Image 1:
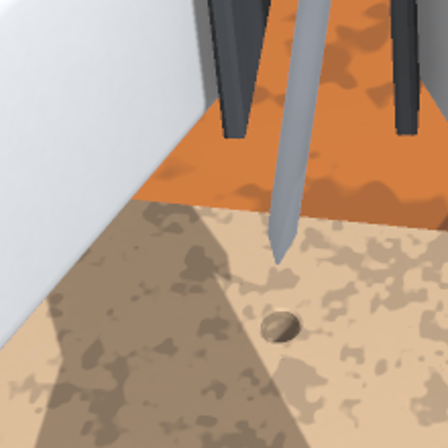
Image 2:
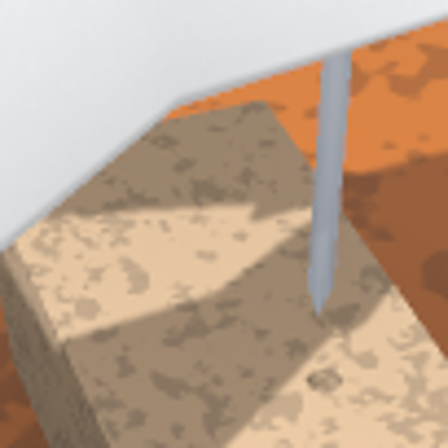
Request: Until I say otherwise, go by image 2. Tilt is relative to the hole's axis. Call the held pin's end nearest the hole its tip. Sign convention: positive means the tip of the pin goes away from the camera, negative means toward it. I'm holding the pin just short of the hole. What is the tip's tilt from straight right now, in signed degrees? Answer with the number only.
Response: 6
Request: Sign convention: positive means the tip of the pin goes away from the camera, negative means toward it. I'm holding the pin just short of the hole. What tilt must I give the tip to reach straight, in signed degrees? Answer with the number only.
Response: -6
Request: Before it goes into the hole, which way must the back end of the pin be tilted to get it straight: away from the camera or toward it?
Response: The back end must be tilted 6° away from the camera.
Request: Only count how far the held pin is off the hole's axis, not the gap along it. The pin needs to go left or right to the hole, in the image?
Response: Right
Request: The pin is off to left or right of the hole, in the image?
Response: Left
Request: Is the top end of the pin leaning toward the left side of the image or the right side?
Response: Right side
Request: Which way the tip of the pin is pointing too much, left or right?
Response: It points too much to the left.
